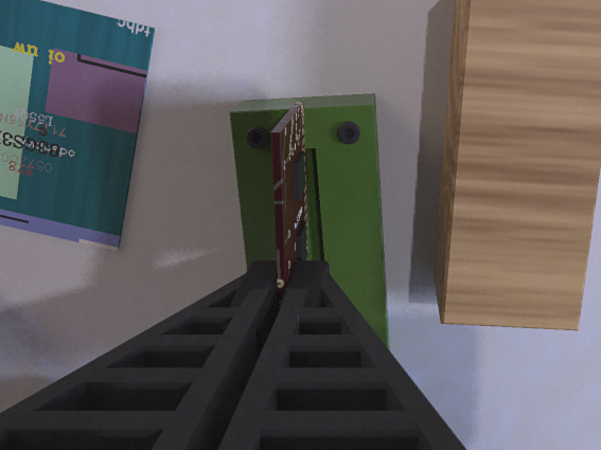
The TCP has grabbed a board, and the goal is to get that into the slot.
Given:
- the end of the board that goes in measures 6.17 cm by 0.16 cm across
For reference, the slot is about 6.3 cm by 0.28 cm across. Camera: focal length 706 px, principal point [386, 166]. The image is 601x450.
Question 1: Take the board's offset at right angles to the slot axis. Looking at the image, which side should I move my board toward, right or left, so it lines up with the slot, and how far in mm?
Right, 5.7 mm

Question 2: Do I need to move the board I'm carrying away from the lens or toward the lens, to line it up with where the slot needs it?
I need to move it away from the lens.

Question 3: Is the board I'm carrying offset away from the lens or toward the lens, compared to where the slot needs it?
It's offset toward the lens.

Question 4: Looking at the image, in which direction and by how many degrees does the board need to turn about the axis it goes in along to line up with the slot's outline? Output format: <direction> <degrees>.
counterclockwise 3.0
